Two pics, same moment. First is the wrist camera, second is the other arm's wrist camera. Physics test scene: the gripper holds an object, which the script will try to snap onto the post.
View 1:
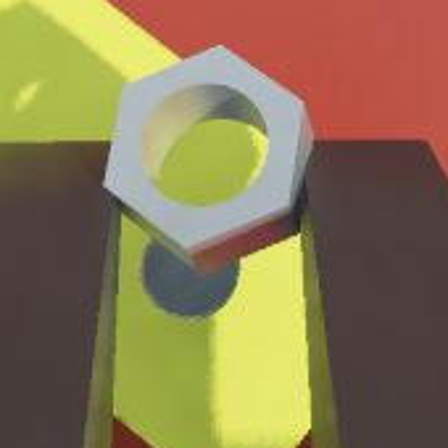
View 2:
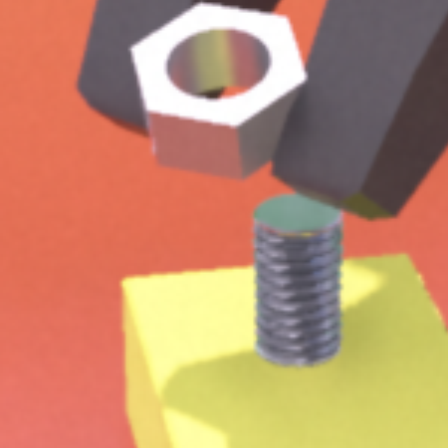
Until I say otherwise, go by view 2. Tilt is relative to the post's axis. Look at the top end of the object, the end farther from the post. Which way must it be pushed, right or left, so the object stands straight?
Right
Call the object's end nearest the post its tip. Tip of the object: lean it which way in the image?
Left
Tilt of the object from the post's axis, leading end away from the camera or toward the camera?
Away
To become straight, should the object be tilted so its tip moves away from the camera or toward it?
It should be tilted so its tip moves toward the camera.
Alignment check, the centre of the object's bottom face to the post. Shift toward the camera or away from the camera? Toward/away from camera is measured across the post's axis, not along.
Away
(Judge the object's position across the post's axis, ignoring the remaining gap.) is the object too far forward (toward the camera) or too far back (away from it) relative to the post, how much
too far forward, 3 mm
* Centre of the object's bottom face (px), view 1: (219, 177)
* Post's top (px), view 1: (190, 268)
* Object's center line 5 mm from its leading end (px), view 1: (203, 144)
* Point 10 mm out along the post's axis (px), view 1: (187, 273)
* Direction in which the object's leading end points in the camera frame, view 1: [0.18, 0.42, 0.89]
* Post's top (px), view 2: (298, 211)
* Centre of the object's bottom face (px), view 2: (225, 123)
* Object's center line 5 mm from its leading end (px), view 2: (218, 64)
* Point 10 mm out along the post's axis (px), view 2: (298, 68)
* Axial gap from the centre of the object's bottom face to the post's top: 7 mm
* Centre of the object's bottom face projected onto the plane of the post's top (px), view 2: (227, 230)
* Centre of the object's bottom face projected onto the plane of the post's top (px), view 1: (218, 181)
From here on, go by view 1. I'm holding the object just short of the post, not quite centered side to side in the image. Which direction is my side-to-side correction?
Leftward.
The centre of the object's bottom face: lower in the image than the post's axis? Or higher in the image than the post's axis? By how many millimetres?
5 mm higher
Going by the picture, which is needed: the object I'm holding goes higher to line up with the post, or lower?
lower
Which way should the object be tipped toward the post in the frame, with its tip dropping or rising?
rising
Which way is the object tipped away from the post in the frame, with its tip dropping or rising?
dropping
